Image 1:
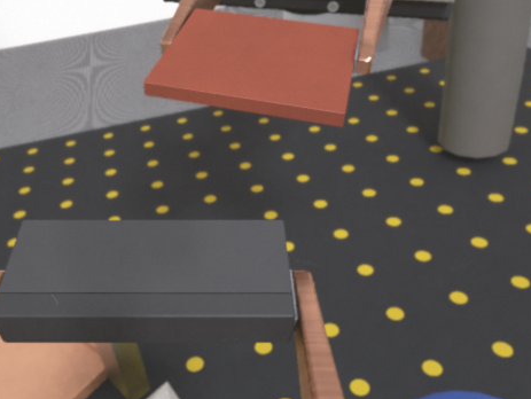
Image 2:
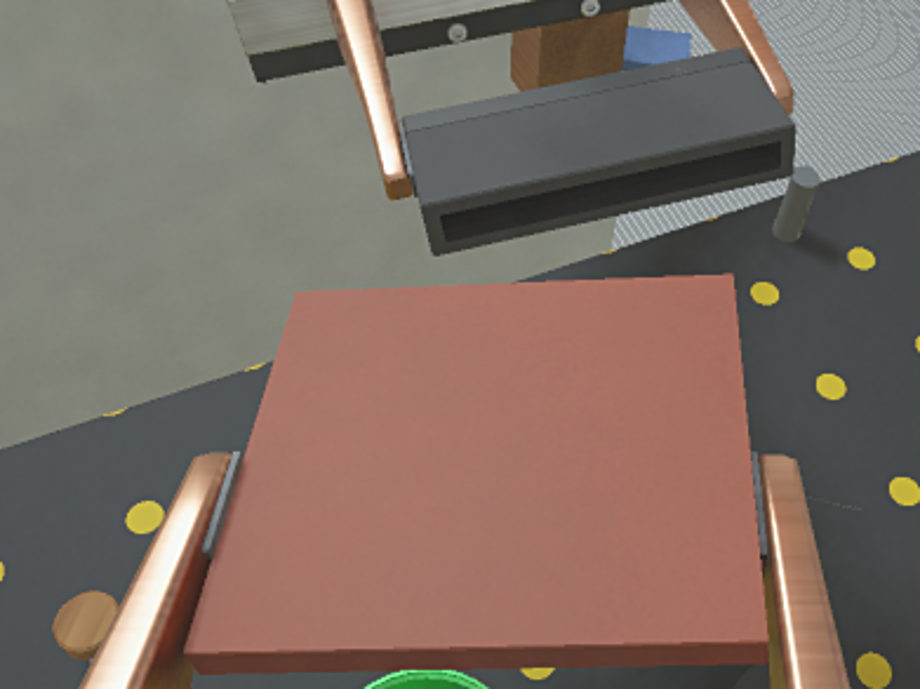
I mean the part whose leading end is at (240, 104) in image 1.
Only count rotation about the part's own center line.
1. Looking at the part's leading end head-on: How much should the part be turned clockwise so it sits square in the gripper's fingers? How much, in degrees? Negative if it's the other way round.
-3

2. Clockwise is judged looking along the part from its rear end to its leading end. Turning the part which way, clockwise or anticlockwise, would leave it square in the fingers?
Clockwise
